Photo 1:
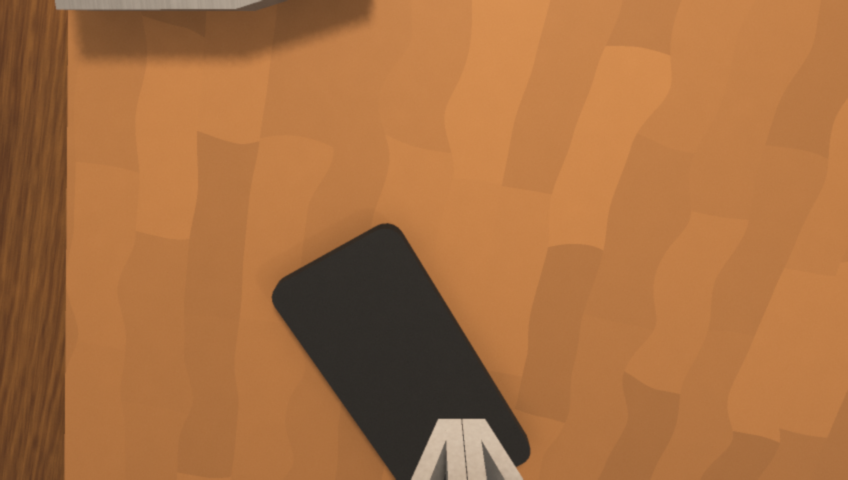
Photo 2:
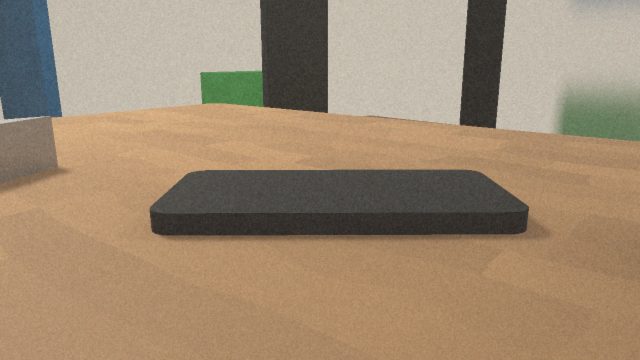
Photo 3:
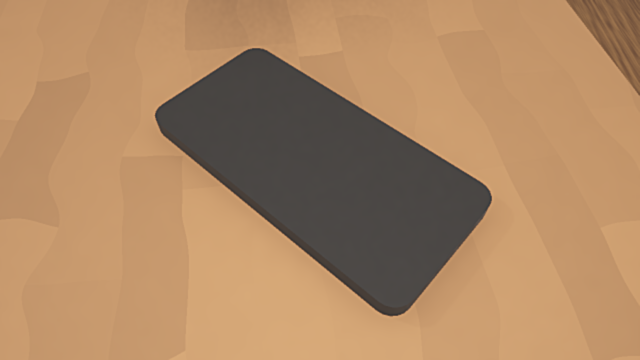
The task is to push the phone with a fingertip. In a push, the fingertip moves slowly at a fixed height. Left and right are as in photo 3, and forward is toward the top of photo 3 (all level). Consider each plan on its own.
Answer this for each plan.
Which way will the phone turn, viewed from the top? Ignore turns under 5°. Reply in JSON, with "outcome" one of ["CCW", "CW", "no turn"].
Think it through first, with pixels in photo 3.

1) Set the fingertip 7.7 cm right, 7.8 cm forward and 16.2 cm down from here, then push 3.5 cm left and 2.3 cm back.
Center of mass: (311, 157)
Path: (522, 163) to (445, 210)
Looking along the push, its line passes 5.1 cm left of the center of mass.
Pushing on the left turns it clockwise.
Answer: {"outcome": "CW"}

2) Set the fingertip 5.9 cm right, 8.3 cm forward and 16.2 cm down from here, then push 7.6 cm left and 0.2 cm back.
Center of mass: (311, 157)
Path: (478, 154) to (297, 158)
Looking along the push, its line passes 0.1 cm left of the center of mass.
The fingertip meets that side 47° from head-on, so it slides along it, and the force ends up left of the center of mass.
That turns it clockwise.
Answer: {"outcome": "CW"}

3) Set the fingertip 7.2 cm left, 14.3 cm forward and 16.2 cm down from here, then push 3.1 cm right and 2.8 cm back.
Center of mass: (311, 157)
Path: (188, 62) to (245, 101)
Looking along the push, its line passes 0.4 cm left of the center of mass.
That leaves almost no lever to turn it.
Answer: {"outcome": "no turn"}
